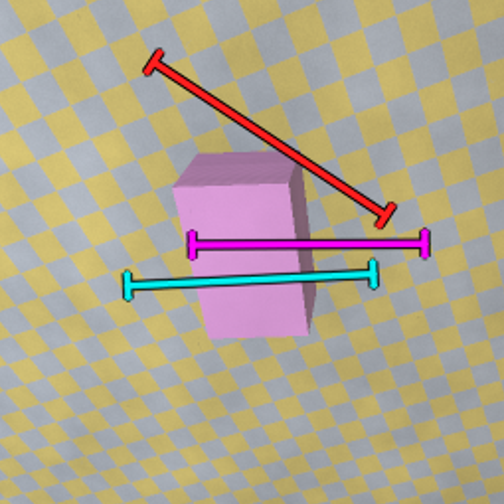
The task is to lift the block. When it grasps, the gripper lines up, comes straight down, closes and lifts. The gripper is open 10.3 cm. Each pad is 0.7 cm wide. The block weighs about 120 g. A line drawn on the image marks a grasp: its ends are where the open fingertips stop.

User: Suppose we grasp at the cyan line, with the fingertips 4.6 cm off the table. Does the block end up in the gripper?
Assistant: No
